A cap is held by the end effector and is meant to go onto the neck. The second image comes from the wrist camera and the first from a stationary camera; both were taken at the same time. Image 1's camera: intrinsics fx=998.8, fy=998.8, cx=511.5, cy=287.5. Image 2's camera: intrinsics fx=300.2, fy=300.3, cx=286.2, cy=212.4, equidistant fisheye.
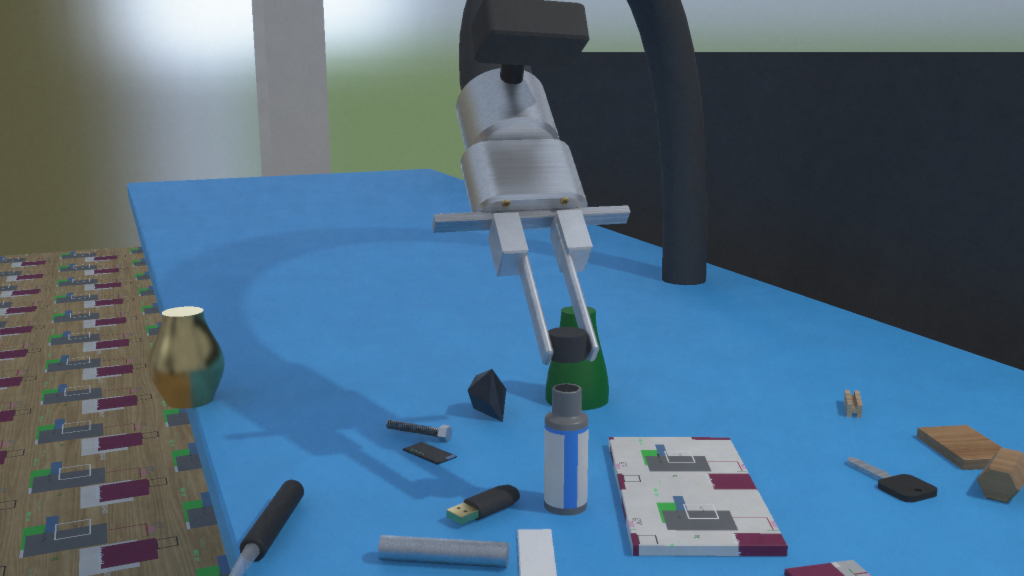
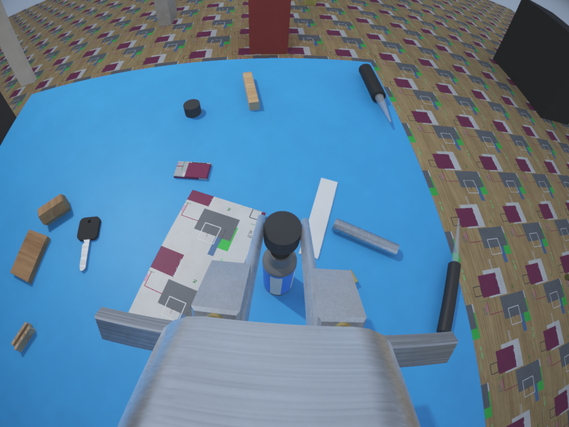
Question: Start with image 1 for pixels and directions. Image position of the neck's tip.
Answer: [566, 388]
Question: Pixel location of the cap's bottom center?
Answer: [567, 357]
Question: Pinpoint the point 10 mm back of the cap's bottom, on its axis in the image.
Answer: [567, 338]
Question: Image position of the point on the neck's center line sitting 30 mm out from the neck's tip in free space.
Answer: [567, 332]
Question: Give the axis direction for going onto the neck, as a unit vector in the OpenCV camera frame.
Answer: [0.00, 0.97, 0.23]
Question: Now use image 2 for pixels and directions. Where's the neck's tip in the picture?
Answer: [280, 249]
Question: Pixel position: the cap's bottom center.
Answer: [281, 238]
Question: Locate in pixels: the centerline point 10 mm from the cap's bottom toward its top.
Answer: [282, 230]
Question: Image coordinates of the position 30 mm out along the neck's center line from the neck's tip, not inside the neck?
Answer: [282, 227]
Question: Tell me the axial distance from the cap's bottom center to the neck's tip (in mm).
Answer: 16.6 mm
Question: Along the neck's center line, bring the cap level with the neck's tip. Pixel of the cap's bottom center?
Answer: [280, 250]
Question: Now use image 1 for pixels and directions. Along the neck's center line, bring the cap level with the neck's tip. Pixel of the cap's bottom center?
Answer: [566, 387]
